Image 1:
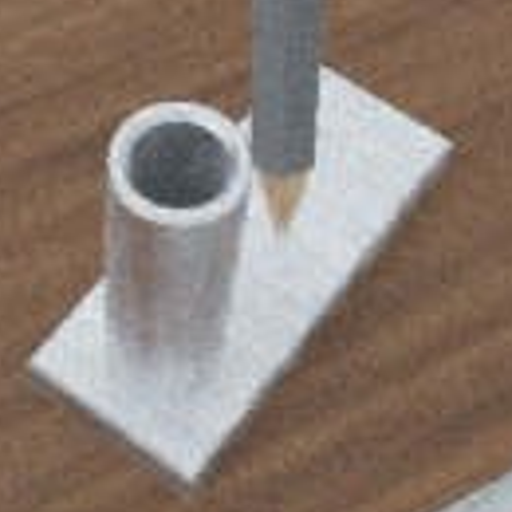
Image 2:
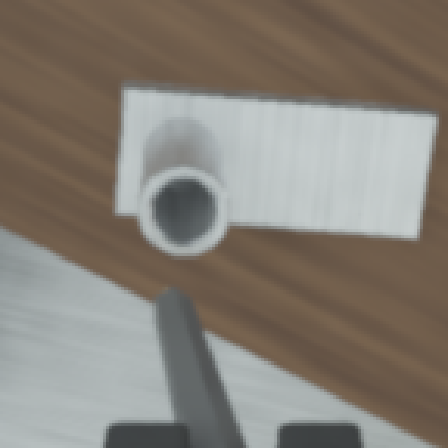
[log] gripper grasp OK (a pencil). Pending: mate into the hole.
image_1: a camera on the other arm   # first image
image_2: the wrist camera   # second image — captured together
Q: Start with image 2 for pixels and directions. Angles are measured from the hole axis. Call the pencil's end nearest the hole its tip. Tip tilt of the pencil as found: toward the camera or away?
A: As found, the tip is tilted 7° away from the camera.

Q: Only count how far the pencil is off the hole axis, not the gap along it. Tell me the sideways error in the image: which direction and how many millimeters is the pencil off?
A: Left, 4 mm

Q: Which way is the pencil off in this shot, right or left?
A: It's off to the left.

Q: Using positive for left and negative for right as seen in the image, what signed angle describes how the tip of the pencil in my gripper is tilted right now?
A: 3°

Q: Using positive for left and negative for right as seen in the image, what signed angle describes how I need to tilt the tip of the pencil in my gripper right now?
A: -3°

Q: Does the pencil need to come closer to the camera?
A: Yes.

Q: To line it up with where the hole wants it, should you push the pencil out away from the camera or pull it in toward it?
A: Pull in

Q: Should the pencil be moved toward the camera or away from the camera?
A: toward the camera
